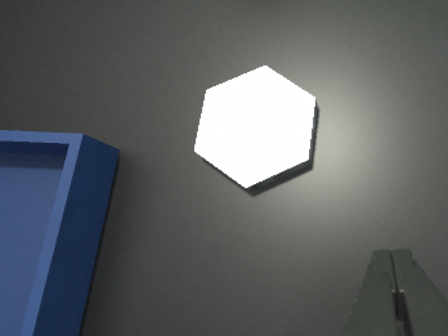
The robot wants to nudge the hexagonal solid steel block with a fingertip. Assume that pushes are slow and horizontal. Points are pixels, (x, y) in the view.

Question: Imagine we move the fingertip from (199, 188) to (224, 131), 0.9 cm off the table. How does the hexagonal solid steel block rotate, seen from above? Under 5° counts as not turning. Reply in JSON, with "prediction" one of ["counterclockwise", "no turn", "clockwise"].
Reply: {"prediction": "clockwise"}
